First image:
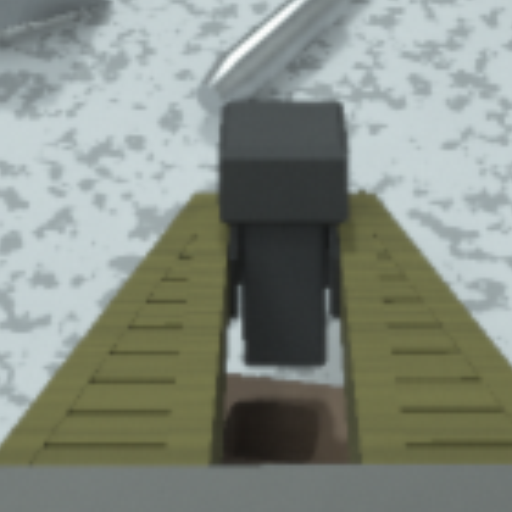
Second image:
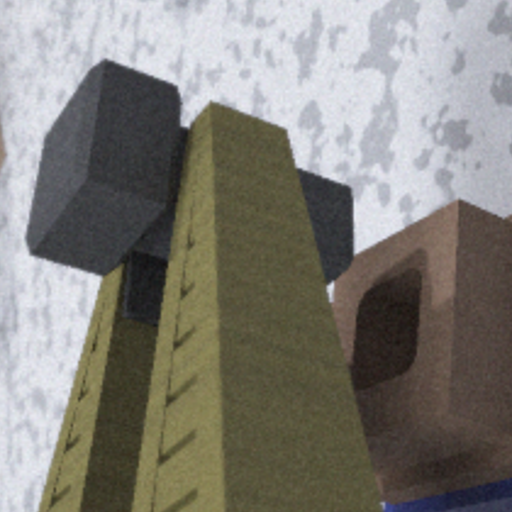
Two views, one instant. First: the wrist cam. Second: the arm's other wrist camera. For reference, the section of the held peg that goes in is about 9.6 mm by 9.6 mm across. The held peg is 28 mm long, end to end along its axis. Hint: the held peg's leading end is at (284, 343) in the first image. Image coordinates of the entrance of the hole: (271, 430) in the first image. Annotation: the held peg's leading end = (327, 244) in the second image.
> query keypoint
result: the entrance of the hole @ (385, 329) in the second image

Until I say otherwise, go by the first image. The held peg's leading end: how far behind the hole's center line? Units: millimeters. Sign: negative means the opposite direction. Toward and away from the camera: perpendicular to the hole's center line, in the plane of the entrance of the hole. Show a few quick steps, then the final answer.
The first image: tip at (284, 343), hole at (271, 430)
The second image: tip at (327, 244), hole at (385, 329)
Let g be the gap along the axis, d the offset away from the first image's camera, and s the offset to the right in the first image
s ≈ 1.2 mm
In the first image it looks 10.1 mm out along the axis: 0.8 g + 0.6 d = 10.1
In the second image it looks -5.8 mm across the axis (down is positive): -0.82 d - 0.57 s = -5.8
Solving: g = 7.9 mm, d = 6.2 mm
=> 6.2
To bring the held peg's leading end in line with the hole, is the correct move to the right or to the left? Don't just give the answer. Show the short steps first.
Tip at (284, 343), hole at (271, 430)
Gap along the axis ≈ 7.9 mm
Pushed straight in, it lands at (282, 399)
Its miss has a component of 10.2 px to the right
Scale that way ≈ 8.5 px/mm
Offset = 10.2 / 8.5 = 1.2 mm
=> Left
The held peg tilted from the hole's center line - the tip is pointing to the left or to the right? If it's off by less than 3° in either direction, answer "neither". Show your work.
Tip at (284, 343)
20 mm back along its center line: (283, 192)
If it were straight, that would be at (290, 189)
The difference has a component of 7.3 px to the left
At about 9.16 px/mm, that's 7.3 / 9.16 = 0.8 mm
Its back end leans asin(0.8 / 20) = 2° that way, so its tip points to the right
=> neither
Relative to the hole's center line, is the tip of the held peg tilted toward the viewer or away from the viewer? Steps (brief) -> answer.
Tip at (284, 343)
20 mm back along its center line: (283, 192)
If it were straight, that would be at (290, 189)
The difference has a component of 2.6 px toward the viewer
At about 3.99 px/mm, that's 2.6 / 3.99 = 0.7 mm
Its back end leans asin(0.7 / 20) = 2° that way, so its tip points away from the viewer
=> Away
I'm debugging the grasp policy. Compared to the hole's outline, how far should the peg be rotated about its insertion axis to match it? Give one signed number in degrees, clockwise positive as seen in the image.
9°
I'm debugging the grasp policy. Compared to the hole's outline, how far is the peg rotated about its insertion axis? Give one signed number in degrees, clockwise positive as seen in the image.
-9°
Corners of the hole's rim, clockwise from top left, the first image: (233, 397), (324, 409), (311, 466), (214, 453)
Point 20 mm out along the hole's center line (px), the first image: (276, 280)
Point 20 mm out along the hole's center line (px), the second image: (209, 263)
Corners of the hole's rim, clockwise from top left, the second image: (358, 293), (422, 262), (415, 369), (348, 394)
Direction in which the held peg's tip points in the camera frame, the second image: [0.87, 0.33, 0.37]
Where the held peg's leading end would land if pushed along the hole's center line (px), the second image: (391, 270)
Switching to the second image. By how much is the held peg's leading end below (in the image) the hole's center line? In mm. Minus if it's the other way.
-5.7
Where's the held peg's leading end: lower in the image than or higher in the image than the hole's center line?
Higher
